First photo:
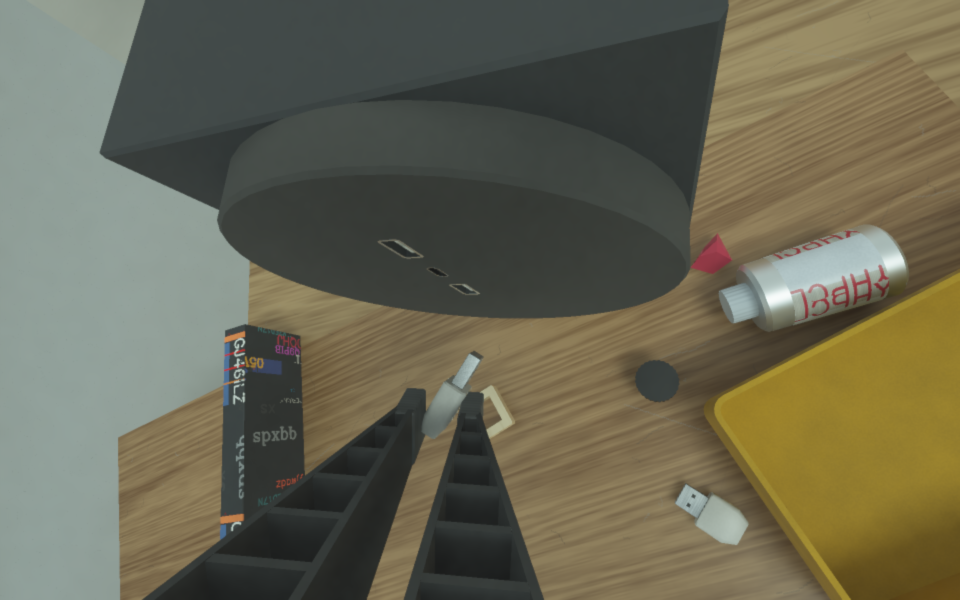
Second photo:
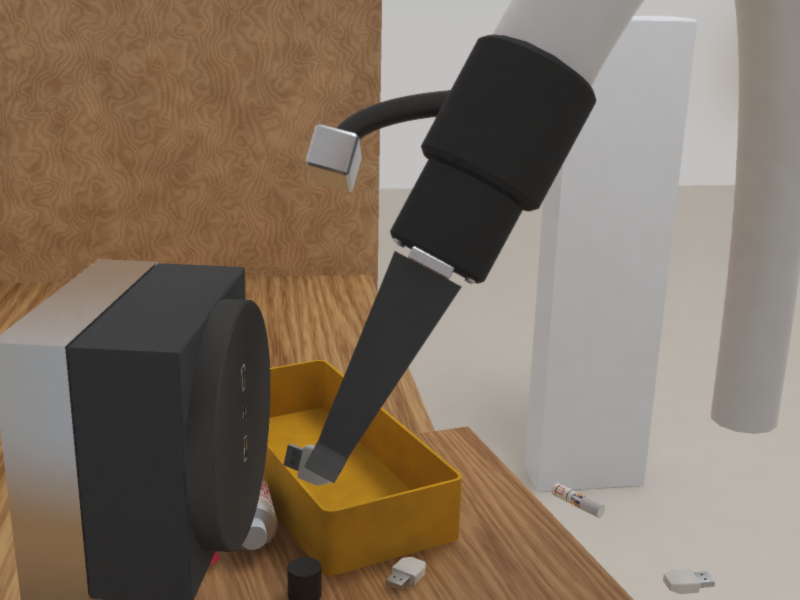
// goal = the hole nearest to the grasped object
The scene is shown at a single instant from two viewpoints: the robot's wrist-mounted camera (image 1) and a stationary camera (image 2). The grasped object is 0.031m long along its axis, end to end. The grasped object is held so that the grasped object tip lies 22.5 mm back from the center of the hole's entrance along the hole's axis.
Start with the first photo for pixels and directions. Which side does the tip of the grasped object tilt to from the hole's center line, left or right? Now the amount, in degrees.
26° right
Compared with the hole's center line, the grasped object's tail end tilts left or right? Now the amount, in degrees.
26° left
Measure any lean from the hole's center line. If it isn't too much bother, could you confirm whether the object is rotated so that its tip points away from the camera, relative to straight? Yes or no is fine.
No
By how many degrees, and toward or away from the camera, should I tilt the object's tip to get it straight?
14 degrees, away from the camera.
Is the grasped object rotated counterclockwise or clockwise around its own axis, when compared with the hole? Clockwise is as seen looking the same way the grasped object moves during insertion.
Clockwise
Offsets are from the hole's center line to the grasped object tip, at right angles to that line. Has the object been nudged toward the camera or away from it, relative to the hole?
Away from it
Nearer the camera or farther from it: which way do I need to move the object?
Nearer the camera.
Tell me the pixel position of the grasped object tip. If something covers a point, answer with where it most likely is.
[477, 354]
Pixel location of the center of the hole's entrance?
[464, 289]
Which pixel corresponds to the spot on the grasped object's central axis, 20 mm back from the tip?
[447, 403]
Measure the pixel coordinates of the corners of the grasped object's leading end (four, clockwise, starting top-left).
[469, 352], [473, 350], [484, 356], [480, 359]
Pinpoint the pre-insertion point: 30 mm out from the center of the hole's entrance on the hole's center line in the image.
[457, 374]
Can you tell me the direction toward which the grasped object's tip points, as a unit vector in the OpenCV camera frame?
[0.52, -0.85, -0.02]
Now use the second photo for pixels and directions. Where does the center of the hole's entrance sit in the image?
[245, 448]
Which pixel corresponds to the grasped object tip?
[287, 454]
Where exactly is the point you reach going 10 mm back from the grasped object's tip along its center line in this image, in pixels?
[301, 460]
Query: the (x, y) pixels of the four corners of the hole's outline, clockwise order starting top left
[246, 436], [246, 456], [244, 460], [244, 440]
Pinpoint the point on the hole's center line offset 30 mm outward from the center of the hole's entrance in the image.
[299, 451]
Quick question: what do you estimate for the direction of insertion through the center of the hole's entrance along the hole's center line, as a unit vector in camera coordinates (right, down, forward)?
[-1.00, -0.04, 0.06]
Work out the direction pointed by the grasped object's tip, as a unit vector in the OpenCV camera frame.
[-0.83, -0.22, 0.52]
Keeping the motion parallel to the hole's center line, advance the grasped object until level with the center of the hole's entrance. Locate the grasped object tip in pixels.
[247, 452]
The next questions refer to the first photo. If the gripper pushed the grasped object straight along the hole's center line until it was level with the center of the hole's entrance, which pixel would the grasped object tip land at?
[482, 292]
